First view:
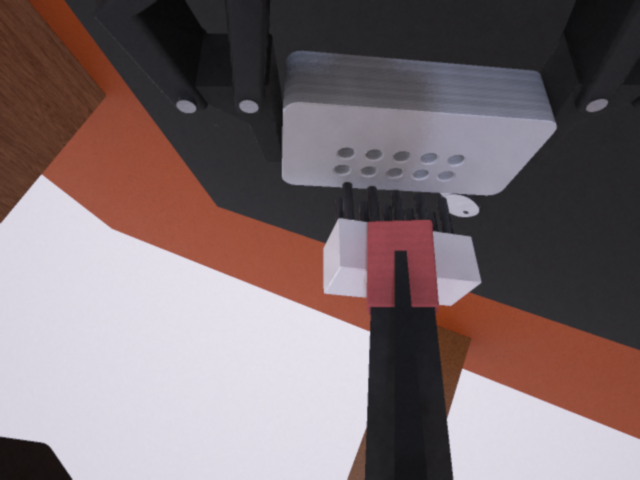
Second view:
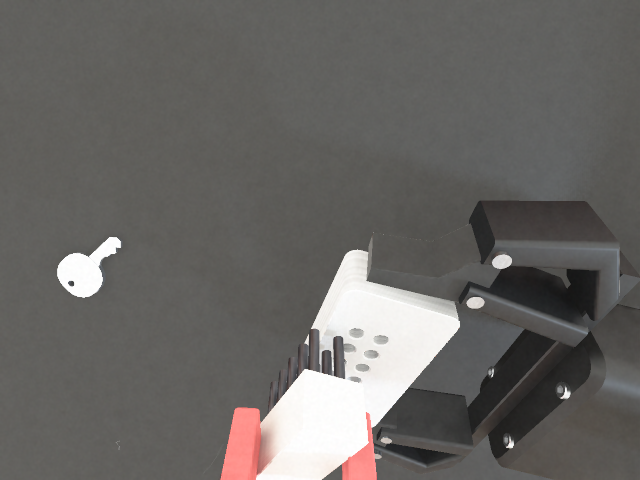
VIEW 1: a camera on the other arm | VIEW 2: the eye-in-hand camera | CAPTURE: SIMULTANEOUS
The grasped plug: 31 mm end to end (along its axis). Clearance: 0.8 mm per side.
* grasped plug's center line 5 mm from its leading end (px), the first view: [392, 212]
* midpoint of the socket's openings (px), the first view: [398, 165]
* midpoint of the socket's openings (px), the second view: [350, 365]

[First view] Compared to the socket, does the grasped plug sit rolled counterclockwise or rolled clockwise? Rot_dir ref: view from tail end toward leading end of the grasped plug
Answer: clockwise

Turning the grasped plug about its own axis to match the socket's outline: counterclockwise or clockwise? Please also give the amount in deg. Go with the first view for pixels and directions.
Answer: 9 degrees counterclockwise
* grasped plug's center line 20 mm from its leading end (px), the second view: [302, 425]
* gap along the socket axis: 2 mm

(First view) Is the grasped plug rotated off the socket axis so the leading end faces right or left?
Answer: left

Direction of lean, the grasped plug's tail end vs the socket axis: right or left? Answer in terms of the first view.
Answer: right
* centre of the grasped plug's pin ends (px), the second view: [304, 362]
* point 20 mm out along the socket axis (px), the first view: [403, 226]

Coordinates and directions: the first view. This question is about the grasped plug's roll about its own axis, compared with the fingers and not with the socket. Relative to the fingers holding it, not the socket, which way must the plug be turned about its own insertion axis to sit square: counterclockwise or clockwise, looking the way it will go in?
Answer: Counterclockwise

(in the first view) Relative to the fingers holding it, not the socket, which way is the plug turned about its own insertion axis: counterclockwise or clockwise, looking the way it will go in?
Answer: Clockwise
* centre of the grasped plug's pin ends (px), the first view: [390, 200]

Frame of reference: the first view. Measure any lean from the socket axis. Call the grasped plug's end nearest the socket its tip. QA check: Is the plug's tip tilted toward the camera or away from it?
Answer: The tip is tilted 5° away from the camera.

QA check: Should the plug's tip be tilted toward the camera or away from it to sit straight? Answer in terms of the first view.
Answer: The tip should be tilted 5° toward the camera.
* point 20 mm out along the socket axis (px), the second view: [348, 425]
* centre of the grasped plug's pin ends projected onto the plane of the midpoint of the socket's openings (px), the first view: [390, 193]
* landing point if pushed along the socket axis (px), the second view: [305, 356]
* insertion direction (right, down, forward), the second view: [0.10, -0.61, 0.79]

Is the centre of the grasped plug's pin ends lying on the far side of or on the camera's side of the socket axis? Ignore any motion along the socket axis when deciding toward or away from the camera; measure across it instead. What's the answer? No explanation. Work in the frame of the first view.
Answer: far side

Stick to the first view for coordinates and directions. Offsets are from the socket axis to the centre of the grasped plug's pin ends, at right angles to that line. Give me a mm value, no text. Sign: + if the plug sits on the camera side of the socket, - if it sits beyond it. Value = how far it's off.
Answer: -15
